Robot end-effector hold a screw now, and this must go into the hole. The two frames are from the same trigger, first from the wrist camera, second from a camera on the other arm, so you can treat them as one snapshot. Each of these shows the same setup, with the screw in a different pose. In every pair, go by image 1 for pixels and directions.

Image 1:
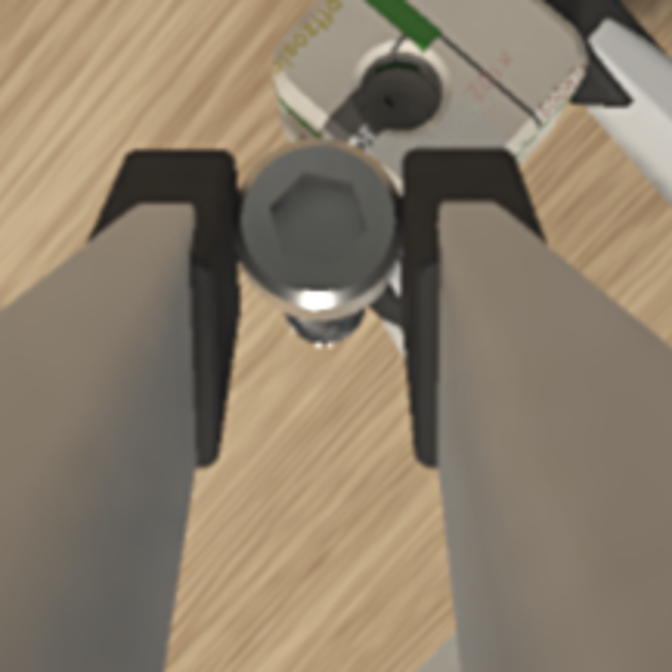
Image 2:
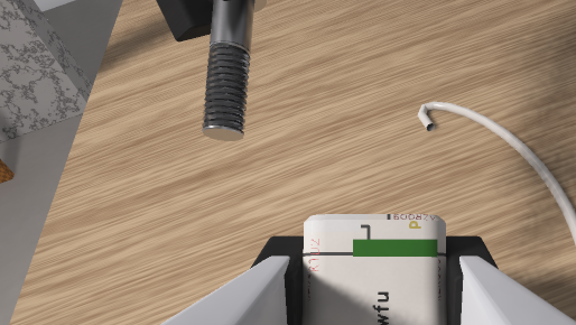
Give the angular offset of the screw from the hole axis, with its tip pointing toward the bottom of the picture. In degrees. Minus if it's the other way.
3

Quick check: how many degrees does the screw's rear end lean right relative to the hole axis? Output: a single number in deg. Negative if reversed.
0

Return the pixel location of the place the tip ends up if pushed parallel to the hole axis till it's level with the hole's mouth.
(325, 322)

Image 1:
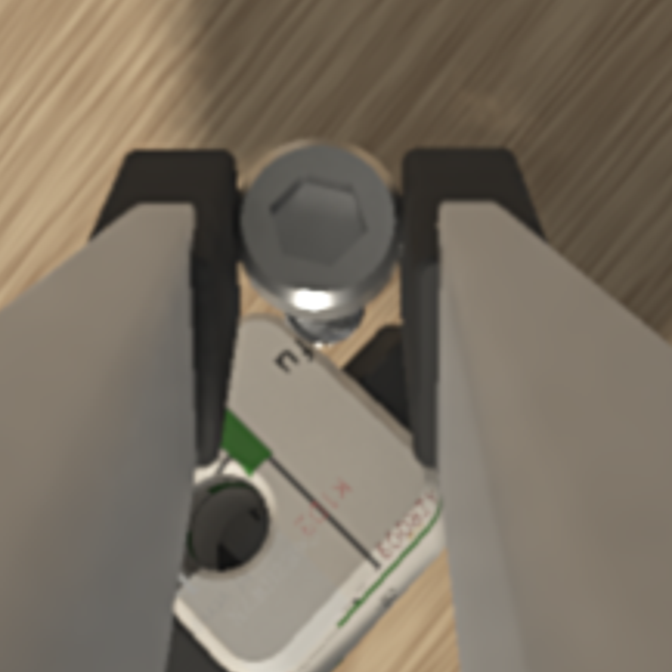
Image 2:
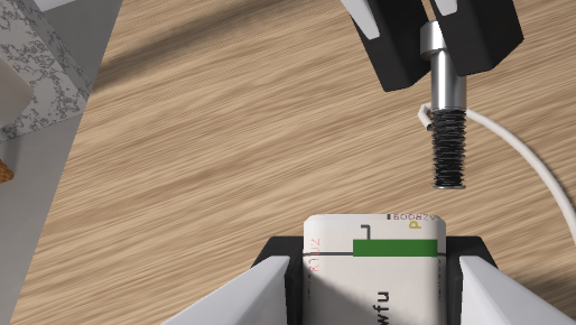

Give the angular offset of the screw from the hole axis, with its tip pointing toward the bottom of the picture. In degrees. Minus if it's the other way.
-7

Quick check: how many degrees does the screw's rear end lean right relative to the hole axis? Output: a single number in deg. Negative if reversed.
7

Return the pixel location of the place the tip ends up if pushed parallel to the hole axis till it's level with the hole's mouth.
(335, 329)
